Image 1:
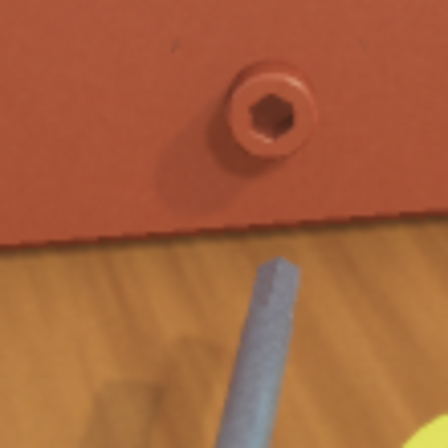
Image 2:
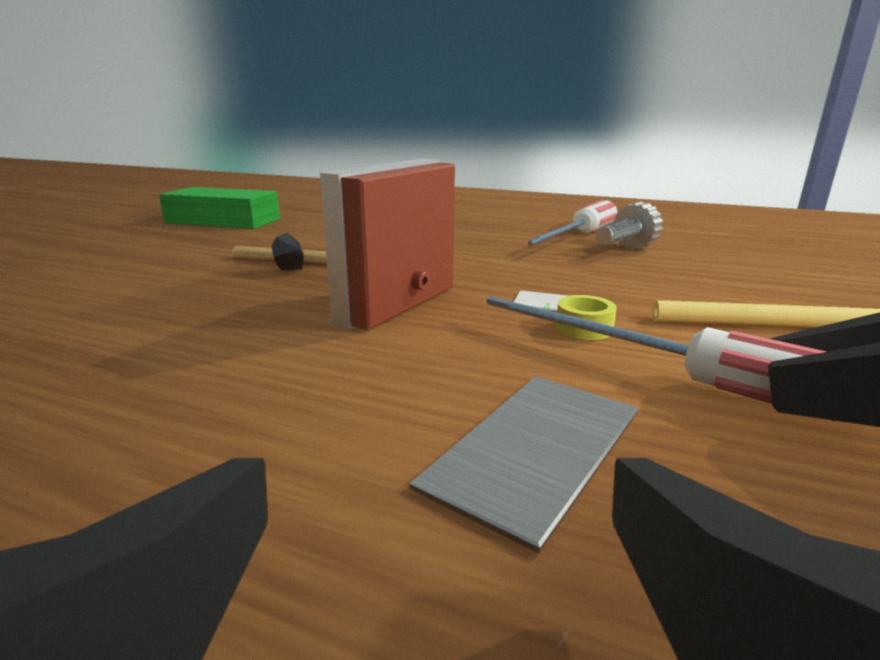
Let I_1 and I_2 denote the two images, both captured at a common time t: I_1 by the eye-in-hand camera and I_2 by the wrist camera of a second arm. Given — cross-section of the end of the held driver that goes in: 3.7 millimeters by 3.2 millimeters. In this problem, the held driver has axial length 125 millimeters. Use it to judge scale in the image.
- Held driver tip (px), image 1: [278, 277]
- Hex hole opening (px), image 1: [271, 118]
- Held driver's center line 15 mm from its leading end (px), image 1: [261, 355]
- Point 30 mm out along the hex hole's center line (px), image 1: [275, 239]
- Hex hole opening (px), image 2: [424, 281]
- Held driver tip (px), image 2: [488, 300]
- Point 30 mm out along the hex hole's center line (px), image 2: [485, 293]
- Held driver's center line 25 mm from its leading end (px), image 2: [543, 314]
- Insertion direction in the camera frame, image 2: [-0.84, -0.22, 0.50]
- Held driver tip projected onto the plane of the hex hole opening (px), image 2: [424, 286]
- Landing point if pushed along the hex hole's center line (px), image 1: [274, 144]
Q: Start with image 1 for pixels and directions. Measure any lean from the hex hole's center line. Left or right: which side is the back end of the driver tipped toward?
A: Left
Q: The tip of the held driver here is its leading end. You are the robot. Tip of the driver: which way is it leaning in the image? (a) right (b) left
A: a
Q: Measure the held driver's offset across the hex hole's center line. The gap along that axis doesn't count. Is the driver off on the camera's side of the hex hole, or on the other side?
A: the other side
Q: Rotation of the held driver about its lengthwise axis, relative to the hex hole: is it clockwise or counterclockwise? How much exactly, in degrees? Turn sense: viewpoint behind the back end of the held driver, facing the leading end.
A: 7° clockwise
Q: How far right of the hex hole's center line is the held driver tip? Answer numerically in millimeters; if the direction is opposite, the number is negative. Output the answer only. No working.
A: 0
